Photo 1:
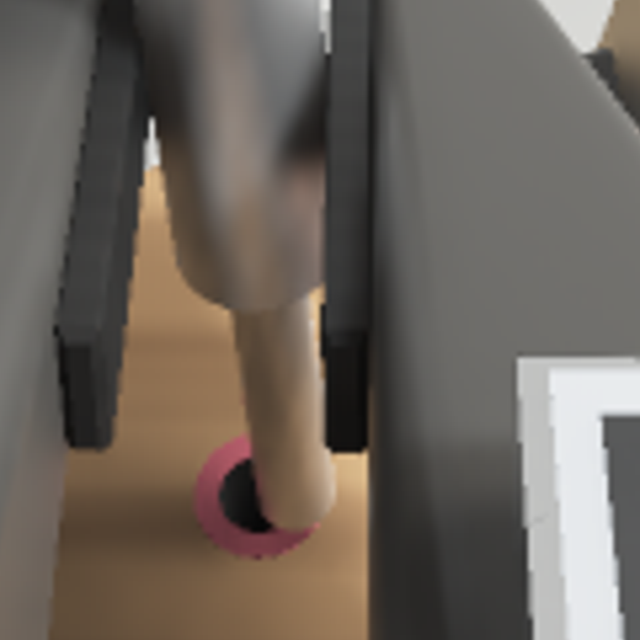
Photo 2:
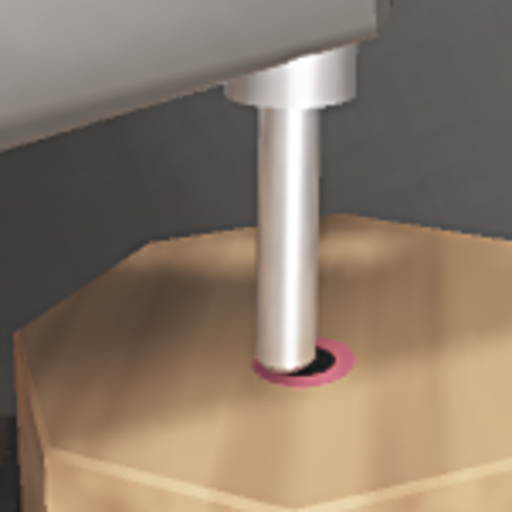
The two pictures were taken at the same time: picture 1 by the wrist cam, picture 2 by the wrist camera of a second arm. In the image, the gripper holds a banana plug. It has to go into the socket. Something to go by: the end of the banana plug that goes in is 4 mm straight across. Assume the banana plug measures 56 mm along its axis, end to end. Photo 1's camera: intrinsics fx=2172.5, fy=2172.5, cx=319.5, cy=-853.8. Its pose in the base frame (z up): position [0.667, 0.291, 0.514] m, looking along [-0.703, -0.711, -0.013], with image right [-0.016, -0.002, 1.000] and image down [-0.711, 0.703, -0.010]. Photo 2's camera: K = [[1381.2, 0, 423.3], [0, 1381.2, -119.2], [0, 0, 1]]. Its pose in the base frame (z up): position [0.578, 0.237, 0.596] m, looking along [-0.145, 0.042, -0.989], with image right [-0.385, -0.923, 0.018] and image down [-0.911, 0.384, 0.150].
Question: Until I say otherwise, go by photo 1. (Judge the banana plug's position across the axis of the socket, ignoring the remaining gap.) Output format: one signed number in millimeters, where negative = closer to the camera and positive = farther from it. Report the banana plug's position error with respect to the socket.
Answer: -1.2
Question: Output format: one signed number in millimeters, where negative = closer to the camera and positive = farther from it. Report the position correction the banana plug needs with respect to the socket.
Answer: 1.2
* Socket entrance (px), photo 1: (260, 494)
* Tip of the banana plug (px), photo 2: (285, 363)
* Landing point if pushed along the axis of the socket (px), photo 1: (298, 514)
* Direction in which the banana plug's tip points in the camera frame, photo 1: [0.10, 0.93, 0.35]
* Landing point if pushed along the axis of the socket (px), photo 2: (285, 376)
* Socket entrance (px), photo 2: (304, 361)
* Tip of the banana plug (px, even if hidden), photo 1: (297, 501)
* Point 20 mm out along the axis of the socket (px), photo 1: (248, 208)
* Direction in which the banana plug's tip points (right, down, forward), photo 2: [-0.03, 1.00, 0.07]
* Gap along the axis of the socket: 0.9 mm
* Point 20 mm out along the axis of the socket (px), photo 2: (300, 73)
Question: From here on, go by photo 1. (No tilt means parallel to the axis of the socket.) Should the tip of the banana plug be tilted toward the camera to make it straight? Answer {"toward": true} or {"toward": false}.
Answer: {"toward": false}
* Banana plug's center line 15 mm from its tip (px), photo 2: (289, 138)
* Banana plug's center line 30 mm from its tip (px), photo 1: (233, 41)
